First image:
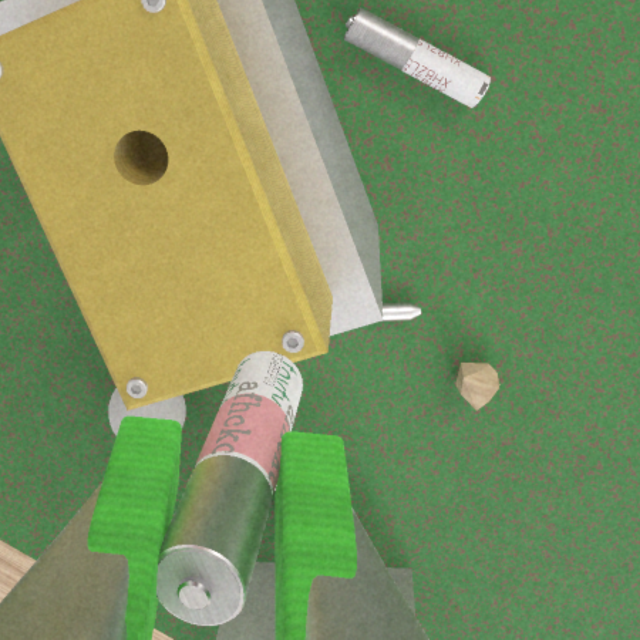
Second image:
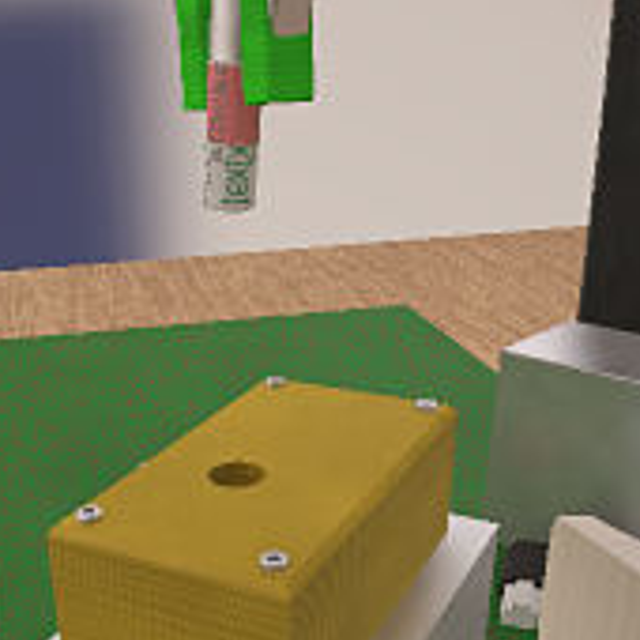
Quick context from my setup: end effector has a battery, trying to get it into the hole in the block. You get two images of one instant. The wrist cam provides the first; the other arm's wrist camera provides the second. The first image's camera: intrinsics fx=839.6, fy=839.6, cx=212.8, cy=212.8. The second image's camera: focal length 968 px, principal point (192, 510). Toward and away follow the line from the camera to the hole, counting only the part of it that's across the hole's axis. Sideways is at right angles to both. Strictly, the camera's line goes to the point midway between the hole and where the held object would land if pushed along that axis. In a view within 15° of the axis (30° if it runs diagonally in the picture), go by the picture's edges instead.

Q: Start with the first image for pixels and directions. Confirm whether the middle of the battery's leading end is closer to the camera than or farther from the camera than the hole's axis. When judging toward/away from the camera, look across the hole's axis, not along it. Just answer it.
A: farther
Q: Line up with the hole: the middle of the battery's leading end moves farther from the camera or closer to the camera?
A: closer
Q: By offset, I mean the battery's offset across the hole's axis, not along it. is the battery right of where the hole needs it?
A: yes
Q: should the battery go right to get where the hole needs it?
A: no
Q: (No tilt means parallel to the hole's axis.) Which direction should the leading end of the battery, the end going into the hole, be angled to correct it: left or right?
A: left
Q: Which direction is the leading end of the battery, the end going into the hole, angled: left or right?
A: right
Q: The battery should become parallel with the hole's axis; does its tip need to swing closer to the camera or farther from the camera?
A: farther
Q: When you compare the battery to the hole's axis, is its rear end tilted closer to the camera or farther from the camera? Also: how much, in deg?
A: farther, 4°
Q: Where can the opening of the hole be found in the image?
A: (141, 158)
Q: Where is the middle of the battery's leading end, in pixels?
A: (269, 380)
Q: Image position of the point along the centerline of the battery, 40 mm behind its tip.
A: (205, 562)
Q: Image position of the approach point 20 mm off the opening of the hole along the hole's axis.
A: (112, 183)
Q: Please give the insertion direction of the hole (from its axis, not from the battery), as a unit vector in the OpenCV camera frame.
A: [0.17, -0.29, 0.94]
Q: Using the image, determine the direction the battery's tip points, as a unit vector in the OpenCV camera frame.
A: [0.23, -0.32, 0.92]
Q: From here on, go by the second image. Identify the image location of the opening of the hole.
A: (236, 474)
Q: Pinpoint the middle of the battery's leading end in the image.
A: (229, 206)
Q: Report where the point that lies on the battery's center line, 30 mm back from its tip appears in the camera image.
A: (236, 44)
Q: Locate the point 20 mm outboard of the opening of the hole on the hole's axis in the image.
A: (234, 373)
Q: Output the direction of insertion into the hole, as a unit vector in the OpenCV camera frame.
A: [0.04, 0.89, 0.46]
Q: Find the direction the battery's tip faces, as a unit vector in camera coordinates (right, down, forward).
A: [-0.03, 0.87, 0.49]
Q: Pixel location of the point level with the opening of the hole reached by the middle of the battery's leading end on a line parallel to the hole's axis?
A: (234, 399)
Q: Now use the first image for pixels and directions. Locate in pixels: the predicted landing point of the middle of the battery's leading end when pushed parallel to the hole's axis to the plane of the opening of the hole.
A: (291, 281)
